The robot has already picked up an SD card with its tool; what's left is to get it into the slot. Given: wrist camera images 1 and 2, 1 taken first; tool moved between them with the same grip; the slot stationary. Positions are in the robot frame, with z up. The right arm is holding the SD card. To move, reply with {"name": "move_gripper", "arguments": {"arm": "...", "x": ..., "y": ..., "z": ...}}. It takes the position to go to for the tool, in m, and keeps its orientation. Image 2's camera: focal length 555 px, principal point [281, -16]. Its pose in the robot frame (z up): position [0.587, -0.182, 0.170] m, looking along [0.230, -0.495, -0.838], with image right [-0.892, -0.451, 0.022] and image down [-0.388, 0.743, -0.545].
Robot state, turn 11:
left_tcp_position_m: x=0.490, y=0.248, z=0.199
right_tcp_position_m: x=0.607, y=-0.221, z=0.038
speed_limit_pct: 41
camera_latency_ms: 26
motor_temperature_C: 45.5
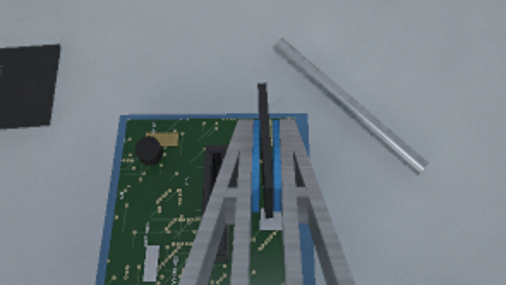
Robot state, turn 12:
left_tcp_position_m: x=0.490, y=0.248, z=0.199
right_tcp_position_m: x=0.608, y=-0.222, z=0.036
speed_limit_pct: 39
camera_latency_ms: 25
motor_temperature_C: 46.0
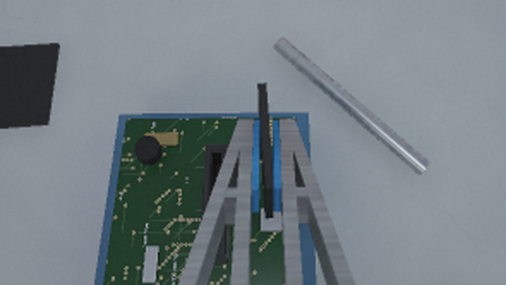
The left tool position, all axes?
x=0.490, y=0.248, z=0.199

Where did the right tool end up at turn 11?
x=0.607, y=-0.221, z=0.038

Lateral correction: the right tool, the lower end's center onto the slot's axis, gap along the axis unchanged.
{"name": "move_gripper", "arguments": {"arm": "right", "x": 0.617, "y": -0.211, "z": 0.036}}
